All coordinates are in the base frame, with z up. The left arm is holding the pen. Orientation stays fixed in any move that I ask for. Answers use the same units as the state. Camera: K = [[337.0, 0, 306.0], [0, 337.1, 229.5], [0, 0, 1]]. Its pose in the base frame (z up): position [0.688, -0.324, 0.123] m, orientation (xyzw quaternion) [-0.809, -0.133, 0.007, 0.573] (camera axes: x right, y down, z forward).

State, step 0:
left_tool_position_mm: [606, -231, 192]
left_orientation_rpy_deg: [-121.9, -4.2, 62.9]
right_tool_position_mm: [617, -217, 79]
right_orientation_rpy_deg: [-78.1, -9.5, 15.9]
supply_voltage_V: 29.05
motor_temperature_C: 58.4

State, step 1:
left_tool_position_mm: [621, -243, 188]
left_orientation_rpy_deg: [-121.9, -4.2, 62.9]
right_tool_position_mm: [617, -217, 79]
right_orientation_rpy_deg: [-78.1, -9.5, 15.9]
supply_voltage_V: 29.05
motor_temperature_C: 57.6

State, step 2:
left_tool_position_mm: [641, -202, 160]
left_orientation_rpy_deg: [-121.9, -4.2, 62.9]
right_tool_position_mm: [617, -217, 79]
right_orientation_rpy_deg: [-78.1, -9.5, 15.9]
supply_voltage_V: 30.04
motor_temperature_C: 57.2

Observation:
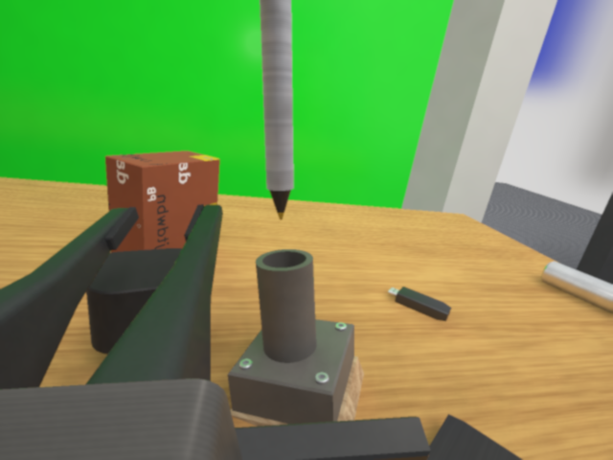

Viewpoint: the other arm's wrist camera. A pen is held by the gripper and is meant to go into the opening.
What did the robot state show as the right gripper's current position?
[617, -217, 79]

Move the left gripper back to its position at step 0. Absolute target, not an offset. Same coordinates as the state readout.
[606, -231, 192]

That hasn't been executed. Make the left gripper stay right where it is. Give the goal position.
[641, -202, 160]

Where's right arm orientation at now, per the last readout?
[-78.1, -9.5, 15.9]

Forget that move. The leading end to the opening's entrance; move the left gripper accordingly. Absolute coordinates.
[644, -201, 143]
